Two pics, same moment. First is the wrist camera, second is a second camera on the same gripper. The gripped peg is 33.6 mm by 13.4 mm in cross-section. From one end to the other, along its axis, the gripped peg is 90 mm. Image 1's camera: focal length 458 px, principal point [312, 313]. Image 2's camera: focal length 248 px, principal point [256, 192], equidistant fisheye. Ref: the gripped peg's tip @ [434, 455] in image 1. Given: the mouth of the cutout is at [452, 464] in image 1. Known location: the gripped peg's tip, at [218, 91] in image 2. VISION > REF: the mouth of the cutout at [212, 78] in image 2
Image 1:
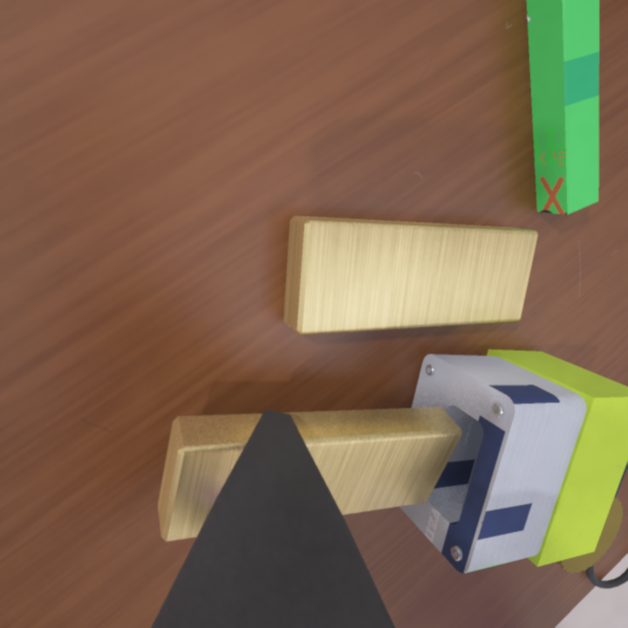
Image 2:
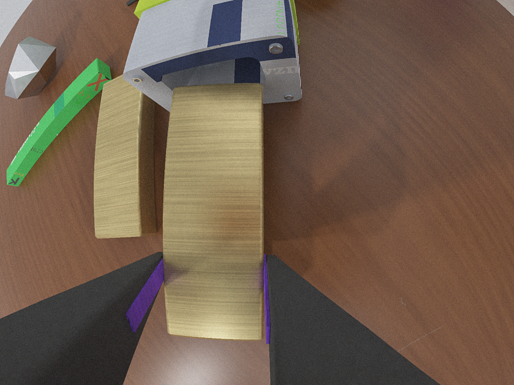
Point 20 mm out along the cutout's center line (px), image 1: [404, 469]
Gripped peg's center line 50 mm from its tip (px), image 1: [305, 467]
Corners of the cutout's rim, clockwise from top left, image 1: [448, 401], [486, 426], [456, 529], [423, 496]
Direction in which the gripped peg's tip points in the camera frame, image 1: [0.89, 0.06, 0.44]
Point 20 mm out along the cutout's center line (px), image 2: [208, 127]
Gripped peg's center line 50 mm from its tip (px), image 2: [214, 223]
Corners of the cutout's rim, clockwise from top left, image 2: [156, 77], [257, 55], [267, 82], [179, 97]
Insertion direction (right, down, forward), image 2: [0.00, -0.99, 0.11]
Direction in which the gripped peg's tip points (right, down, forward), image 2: [0.00, -0.99, 0.11]
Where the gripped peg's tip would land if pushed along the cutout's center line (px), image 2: [219, 86]
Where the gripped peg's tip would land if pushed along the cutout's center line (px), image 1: [439, 454]
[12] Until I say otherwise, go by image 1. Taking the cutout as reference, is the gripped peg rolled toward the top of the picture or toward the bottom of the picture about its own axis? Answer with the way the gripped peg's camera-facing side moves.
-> Down
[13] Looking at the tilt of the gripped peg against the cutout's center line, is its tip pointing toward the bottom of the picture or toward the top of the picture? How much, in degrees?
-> 0°
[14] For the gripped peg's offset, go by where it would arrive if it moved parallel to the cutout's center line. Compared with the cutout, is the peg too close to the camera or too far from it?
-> Too far
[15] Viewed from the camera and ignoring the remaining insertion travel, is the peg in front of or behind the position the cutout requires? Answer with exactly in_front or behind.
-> behind
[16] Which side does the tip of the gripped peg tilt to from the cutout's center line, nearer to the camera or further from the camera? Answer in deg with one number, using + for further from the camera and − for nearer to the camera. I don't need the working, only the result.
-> 0
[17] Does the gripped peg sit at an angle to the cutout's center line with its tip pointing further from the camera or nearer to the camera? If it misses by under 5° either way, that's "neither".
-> neither
